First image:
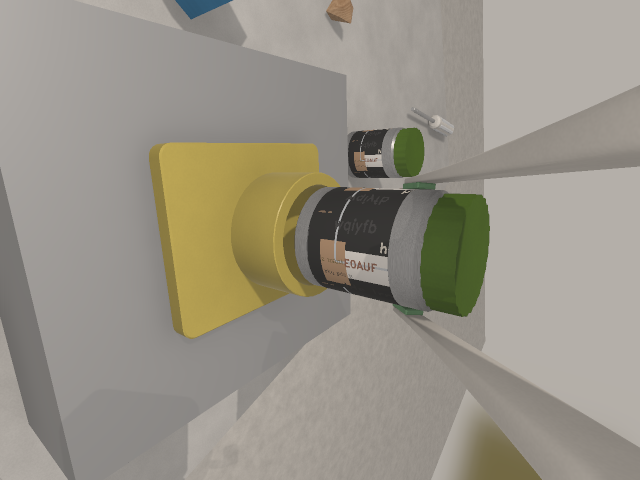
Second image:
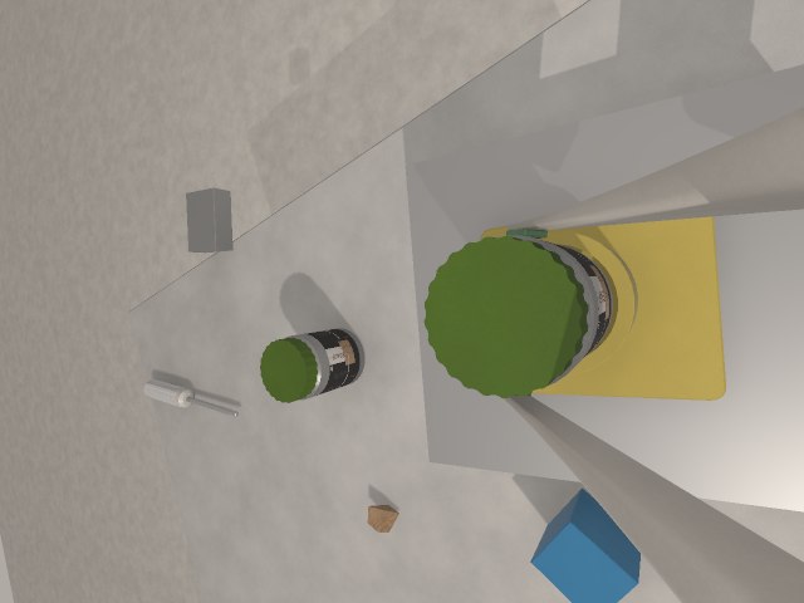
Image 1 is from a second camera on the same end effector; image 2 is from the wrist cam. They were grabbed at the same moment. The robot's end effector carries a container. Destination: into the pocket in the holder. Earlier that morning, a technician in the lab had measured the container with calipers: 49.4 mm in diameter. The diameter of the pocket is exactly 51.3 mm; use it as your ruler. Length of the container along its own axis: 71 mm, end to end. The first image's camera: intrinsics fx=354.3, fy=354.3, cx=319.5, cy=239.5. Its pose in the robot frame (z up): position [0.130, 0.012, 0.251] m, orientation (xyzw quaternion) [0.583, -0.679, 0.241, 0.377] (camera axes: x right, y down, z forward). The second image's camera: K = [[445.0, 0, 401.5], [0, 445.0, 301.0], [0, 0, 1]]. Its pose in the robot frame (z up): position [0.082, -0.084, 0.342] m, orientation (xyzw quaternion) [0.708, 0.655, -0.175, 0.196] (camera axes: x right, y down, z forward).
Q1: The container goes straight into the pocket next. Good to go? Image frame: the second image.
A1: Yes. It's lined up and straight, so guide it straight in.
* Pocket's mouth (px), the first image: [318, 235]
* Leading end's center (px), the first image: [324, 236]
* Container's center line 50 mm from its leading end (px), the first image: [420, 249]
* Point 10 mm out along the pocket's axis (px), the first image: [334, 237]
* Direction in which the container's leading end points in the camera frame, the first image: [-0.79, -0.11, 0.60]
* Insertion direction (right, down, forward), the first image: [-0.79, -0.11, 0.60]
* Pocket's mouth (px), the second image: [552, 303]
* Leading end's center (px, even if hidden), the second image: [549, 304]
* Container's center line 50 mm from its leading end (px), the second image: [516, 312]
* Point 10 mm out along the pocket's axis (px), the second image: [547, 305]
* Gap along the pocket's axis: 4 mm
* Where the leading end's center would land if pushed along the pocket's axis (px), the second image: [551, 303]
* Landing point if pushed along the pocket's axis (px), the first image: [318, 235]
